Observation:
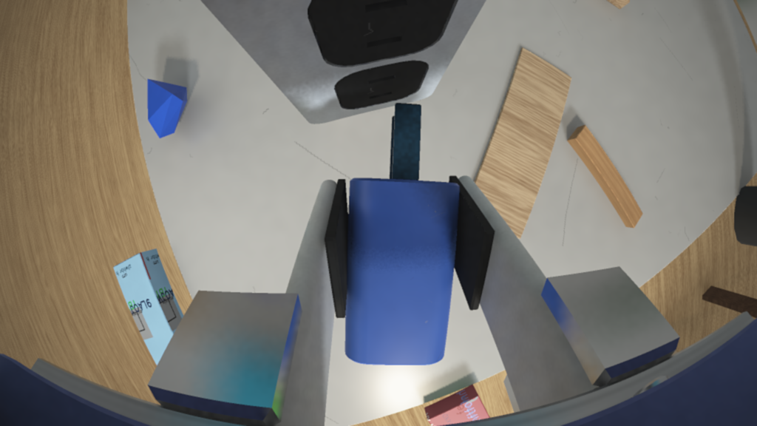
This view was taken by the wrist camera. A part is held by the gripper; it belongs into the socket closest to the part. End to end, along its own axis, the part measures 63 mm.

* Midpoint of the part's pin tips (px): (405, 110)
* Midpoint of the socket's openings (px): (381, 87)
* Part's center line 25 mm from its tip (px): (401, 206)
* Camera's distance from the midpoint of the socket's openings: 8.7 cm
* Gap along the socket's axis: 8.6 mm
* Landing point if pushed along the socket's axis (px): (397, 81)
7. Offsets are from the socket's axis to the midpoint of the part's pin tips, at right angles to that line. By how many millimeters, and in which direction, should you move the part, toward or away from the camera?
2.1 mm away from the camera
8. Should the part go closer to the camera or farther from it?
Farther
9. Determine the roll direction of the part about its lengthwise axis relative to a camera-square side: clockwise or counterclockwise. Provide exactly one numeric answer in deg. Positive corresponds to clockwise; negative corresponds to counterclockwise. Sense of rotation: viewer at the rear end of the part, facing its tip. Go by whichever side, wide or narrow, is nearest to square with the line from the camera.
5
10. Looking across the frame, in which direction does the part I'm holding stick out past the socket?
To the right.
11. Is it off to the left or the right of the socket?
right
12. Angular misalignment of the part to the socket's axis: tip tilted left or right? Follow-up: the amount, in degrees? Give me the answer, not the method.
17 degrees right
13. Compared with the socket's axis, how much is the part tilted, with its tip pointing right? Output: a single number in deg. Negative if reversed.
17
